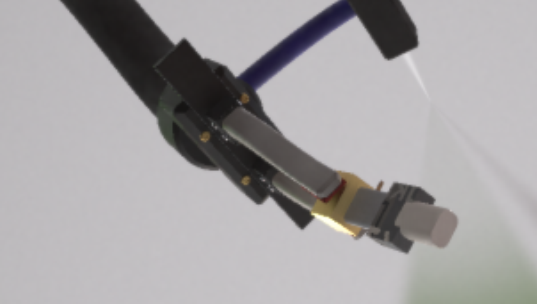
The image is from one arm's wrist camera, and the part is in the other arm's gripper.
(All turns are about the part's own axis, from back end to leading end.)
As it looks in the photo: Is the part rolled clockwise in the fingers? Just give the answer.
No

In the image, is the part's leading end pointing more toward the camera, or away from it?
Toward

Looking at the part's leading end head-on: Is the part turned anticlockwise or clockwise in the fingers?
Anticlockwise
